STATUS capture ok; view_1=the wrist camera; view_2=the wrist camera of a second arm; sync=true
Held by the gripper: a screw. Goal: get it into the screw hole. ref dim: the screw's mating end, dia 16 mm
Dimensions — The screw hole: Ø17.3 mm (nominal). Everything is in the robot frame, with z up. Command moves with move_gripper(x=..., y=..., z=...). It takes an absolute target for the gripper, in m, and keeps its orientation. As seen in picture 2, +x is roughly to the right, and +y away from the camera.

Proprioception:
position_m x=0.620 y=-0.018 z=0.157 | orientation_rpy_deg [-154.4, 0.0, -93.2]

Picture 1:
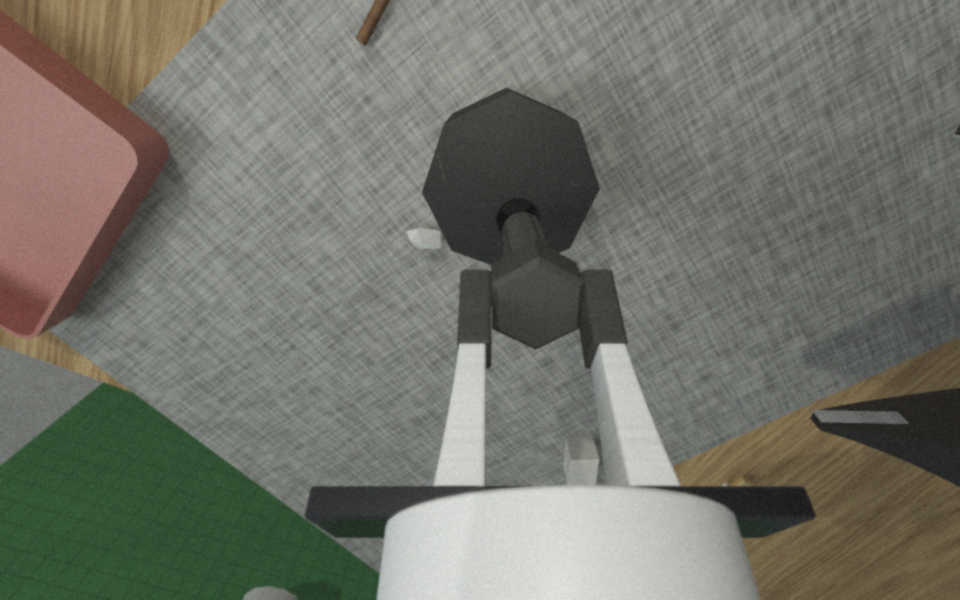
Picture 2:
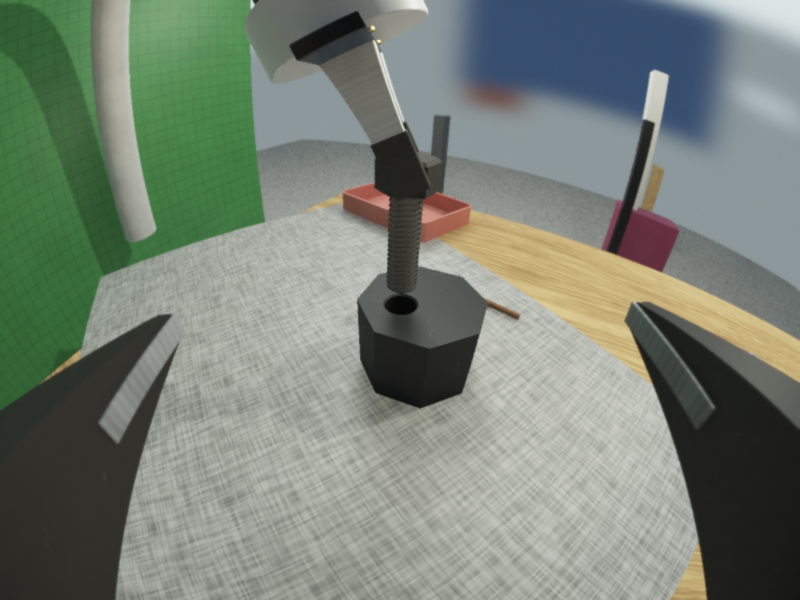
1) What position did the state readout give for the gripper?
x=0.620 y=-0.018 z=0.157
